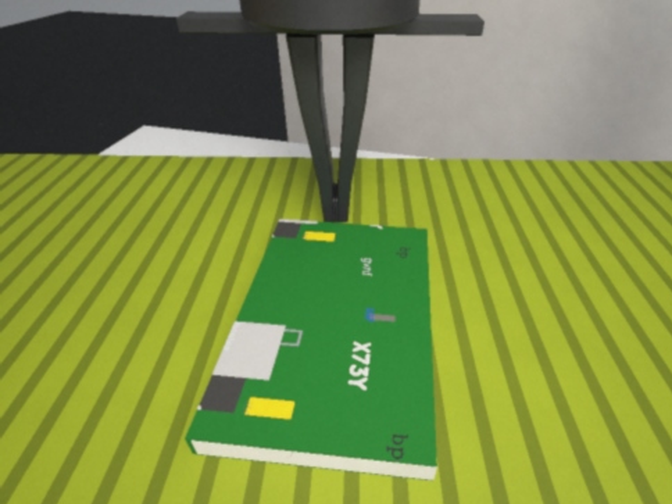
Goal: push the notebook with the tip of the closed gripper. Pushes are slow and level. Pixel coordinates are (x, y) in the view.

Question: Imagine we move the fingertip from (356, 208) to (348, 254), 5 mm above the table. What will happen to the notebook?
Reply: It slides along with almost no turn.

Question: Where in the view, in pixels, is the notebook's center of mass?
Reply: (336, 316)

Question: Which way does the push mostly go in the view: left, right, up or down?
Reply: down
